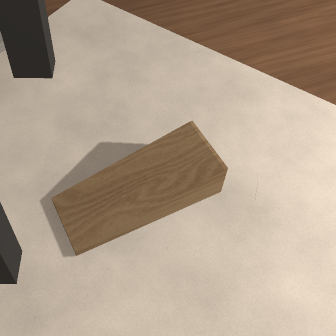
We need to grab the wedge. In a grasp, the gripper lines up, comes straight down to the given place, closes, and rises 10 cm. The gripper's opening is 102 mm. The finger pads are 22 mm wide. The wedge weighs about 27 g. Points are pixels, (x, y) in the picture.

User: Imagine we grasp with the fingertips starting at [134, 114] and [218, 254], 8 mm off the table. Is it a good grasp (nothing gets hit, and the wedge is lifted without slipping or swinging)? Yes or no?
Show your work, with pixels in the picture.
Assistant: Way in: clear.
The fingers overlap it by 14 mm from their tips.
Width at the pads: 36 mm
Once gripped, the pads press on it head-on.
Weight: about 27 g
Center of mass: [155, 180], 10 mm horizontally from the middle of where it's gripped
The pads can hold that.
Answer: Yes
